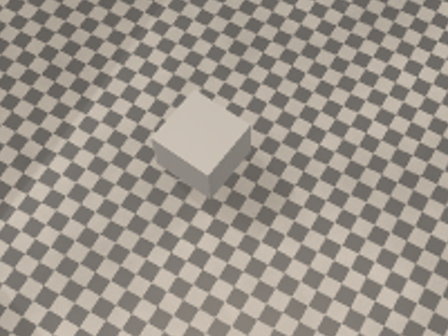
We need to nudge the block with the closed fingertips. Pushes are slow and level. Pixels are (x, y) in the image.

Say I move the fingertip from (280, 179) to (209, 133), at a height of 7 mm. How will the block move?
It slides, and turns counterclockwise by about 45° (seen from above).

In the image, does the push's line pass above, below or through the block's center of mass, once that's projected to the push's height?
Above it

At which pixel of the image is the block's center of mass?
(202, 144)
